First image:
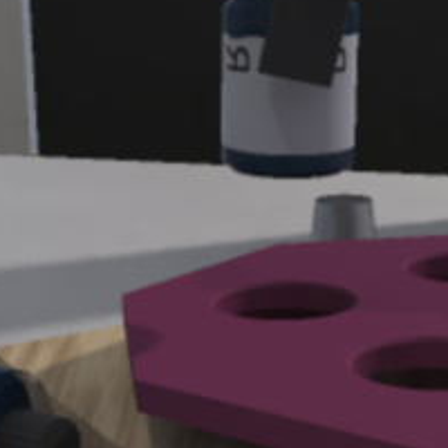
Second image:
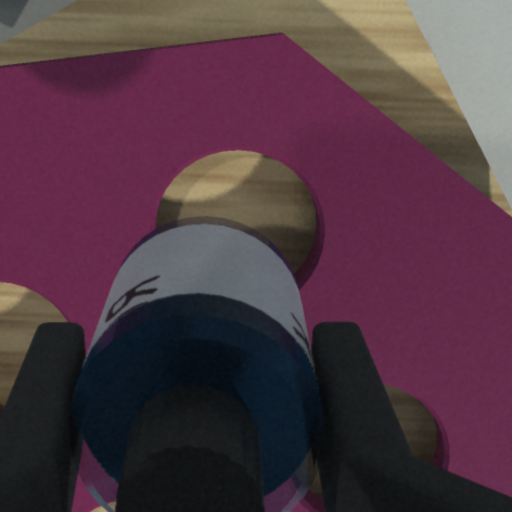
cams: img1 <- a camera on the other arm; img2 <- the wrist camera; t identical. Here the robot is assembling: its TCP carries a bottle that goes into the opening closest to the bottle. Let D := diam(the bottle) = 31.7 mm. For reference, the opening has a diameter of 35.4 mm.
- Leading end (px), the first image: (287, 168)
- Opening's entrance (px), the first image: (284, 299)
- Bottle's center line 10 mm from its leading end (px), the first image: (288, 127)
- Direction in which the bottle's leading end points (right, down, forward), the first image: [0.00, 0.97, 0.23]
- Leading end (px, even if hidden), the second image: (205, 300)
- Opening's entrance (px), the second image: (237, 232)
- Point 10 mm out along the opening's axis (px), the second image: (238, 247)
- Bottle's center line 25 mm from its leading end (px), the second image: (199, 376)
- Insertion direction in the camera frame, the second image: [0.02, -0.19, 0.98]
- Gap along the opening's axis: 3.5 cm
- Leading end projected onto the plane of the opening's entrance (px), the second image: (207, 236)
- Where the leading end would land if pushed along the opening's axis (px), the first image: (289, 306)
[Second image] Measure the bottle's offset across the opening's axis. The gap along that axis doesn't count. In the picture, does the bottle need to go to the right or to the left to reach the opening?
It needs to go to the right.
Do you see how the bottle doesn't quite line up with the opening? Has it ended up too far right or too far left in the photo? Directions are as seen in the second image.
It's ended up too far left.
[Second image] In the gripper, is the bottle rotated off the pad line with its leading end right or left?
Right
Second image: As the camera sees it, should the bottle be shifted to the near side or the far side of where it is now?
the near side
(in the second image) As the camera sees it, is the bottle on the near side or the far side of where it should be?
the far side
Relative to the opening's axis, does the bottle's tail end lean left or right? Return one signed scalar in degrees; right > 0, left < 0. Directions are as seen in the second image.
-1
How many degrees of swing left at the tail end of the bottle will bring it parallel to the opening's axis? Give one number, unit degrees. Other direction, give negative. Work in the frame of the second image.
-1
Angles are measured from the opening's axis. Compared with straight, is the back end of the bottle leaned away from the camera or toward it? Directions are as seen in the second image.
Away from the camera
